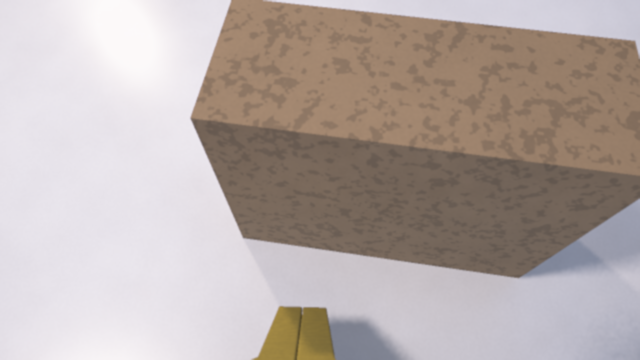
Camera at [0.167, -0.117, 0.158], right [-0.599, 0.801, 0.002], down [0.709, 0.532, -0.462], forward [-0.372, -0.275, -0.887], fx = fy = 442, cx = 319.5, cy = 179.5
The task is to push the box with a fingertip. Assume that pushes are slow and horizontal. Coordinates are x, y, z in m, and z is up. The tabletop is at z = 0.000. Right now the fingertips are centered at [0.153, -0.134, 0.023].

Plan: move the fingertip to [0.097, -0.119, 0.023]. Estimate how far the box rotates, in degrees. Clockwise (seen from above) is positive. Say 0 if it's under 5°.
-16
